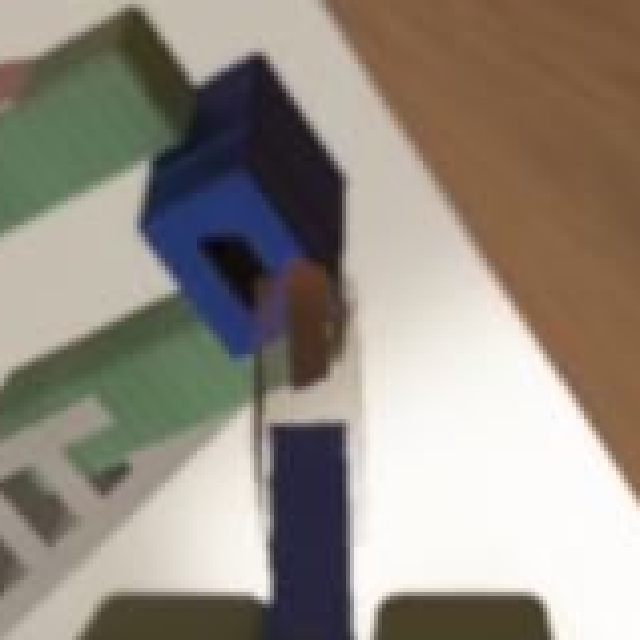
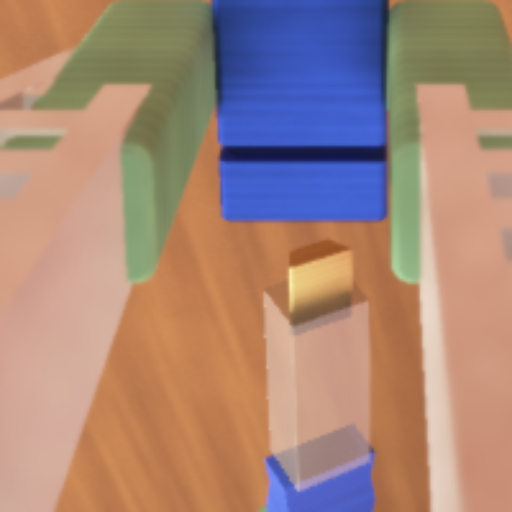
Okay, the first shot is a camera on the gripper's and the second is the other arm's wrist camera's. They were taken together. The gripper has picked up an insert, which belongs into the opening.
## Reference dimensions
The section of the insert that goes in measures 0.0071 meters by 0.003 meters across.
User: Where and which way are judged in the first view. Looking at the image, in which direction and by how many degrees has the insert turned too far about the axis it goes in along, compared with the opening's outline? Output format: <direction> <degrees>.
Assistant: clockwise 29
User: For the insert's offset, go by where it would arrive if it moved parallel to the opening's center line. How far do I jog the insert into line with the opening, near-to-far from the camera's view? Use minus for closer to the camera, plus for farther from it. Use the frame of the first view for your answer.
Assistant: +4.3 mm
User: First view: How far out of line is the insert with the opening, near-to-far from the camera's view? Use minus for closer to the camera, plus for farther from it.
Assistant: -4.3 mm
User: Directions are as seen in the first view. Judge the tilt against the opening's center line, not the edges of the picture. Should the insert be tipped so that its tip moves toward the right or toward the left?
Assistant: Its tip should move toward the right.
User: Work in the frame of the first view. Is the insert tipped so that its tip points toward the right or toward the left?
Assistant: Its tip points toward the left.
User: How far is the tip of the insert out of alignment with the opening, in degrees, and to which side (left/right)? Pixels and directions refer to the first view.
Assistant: 2 degrees, left
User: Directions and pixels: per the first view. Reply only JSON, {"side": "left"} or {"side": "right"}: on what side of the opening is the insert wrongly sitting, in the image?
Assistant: {"side": "right"}
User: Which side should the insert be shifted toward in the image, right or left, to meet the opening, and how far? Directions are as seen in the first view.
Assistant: Left, 5.4 mm
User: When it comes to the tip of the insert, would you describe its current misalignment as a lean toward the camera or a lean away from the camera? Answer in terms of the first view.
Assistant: Away
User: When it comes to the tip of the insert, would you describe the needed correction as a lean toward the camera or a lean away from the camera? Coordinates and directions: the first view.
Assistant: Toward
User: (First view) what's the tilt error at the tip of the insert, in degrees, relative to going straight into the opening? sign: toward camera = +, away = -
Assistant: -2°
